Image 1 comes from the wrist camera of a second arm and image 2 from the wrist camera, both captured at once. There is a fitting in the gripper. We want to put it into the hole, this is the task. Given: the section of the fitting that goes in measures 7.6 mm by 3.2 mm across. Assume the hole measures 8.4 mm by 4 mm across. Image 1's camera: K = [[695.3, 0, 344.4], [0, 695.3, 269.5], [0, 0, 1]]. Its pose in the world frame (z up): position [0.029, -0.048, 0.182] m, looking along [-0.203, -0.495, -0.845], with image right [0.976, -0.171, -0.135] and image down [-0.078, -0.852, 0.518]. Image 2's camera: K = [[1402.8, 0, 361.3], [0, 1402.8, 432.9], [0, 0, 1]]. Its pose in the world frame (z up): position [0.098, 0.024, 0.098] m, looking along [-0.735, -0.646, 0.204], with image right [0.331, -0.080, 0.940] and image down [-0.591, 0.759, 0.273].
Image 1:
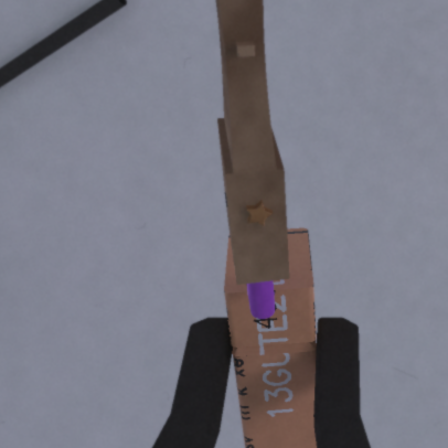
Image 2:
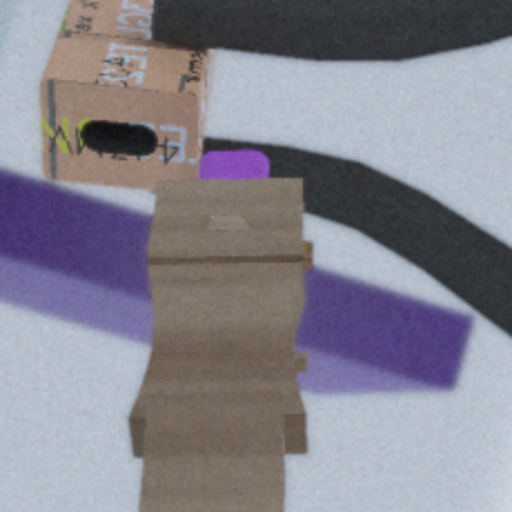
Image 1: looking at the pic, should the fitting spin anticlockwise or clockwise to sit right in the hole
clockwise

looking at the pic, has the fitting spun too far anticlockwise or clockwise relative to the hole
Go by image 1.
anticlockwise
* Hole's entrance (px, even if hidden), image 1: (268, 258)
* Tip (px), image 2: (234, 163)
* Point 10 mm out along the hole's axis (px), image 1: (263, 197)

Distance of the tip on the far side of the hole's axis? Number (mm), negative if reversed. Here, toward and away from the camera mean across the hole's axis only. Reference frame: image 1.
-12

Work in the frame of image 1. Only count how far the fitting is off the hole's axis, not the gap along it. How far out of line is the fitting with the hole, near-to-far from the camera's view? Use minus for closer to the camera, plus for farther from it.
-12 mm

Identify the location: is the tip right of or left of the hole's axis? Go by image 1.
Left

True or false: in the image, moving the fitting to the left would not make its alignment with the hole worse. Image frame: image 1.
False

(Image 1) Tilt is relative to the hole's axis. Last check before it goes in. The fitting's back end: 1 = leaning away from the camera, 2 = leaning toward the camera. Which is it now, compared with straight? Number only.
2

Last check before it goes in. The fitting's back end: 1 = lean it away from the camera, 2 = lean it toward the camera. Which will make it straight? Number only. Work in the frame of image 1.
1
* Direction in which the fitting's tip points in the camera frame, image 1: [-0.01, 0.82, 0.58]
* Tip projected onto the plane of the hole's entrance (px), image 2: (234, 158)
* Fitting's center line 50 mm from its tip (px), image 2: (217, 473)

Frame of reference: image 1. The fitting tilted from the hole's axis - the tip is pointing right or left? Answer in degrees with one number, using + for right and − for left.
-1

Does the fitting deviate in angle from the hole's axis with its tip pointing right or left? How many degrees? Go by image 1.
Left, 1°
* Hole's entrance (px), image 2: (119, 138)
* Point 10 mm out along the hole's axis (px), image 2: (106, 187)
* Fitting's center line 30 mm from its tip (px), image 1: (243, 80)
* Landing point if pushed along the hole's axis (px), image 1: (261, 308)
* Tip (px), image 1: (261, 301)

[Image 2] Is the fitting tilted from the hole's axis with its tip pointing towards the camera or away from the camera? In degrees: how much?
Away, 1°
